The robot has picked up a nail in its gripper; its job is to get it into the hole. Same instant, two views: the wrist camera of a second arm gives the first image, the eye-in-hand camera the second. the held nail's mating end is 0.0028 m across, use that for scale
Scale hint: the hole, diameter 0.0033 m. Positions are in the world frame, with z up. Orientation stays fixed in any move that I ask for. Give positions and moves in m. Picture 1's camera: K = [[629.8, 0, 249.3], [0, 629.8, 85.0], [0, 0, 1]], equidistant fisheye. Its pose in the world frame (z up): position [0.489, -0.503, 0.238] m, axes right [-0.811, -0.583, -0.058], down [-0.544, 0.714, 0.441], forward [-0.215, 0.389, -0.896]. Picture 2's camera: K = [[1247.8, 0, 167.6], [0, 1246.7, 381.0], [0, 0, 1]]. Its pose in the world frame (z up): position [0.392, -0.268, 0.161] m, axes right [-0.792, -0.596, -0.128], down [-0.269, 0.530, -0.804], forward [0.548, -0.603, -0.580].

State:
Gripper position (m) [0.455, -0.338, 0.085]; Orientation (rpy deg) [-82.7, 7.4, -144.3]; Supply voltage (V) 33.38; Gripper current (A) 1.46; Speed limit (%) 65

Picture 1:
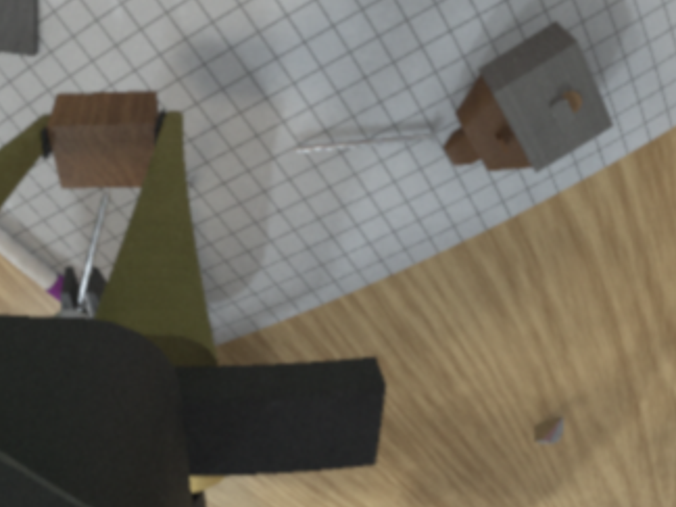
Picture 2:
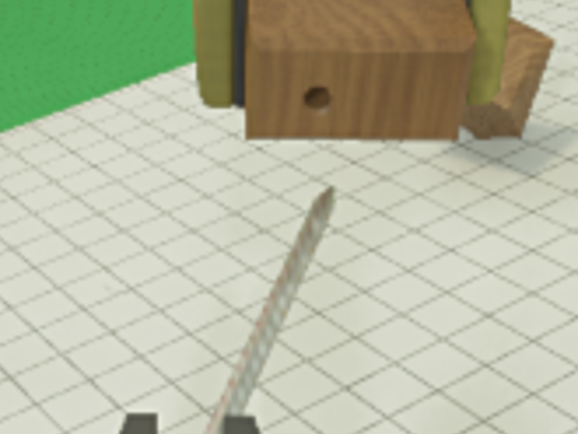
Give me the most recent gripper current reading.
1.46 A
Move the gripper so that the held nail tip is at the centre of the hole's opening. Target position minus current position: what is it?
[0.007, -0.008, 0.007]
